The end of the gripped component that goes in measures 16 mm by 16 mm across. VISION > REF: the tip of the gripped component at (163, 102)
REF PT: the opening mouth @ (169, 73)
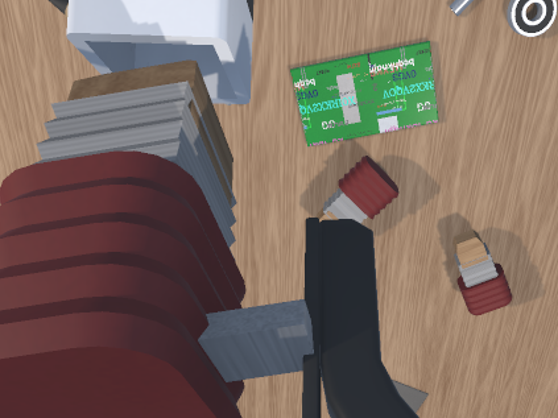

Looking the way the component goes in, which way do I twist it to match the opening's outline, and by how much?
Clockwise, 6°
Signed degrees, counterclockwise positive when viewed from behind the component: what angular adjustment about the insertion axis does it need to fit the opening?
-6
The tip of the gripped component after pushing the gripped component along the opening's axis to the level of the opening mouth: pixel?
(165, 66)
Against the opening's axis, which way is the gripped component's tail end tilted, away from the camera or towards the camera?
towards
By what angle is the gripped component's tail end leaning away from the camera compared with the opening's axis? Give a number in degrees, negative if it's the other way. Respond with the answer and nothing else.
-33
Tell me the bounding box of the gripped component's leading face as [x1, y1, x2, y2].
[106, 60, 214, 140]
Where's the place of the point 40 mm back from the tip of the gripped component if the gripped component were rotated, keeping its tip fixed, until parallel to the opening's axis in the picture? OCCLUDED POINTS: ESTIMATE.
(150, 382)
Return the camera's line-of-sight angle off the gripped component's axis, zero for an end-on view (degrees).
36°
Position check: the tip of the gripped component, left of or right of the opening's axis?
left
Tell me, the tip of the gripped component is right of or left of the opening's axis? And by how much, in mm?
left, 0.6 mm
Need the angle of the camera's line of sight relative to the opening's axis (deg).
66°
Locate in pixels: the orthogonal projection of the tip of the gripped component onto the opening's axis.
(167, 108)
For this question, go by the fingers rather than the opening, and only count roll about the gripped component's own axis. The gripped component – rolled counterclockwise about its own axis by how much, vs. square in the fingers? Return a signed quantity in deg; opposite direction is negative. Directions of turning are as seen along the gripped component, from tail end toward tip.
+6
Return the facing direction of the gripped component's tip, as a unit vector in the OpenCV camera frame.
[-0.11, -0.81, 0.58]
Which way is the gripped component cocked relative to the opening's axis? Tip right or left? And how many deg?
right, 4°
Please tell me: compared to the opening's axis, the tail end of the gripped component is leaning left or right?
left
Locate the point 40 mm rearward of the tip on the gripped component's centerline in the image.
(124, 339)
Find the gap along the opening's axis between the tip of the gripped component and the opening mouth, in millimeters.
5.3 mm
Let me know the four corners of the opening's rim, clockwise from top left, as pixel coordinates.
(84, 41), (213, 45), (237, 99), (133, 95)
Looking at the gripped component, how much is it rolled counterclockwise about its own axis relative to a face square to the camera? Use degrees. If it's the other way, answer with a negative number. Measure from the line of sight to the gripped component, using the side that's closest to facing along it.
+29
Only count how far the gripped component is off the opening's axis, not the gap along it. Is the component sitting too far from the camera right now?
No
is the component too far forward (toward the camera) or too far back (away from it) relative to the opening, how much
too far forward, 1.9 mm
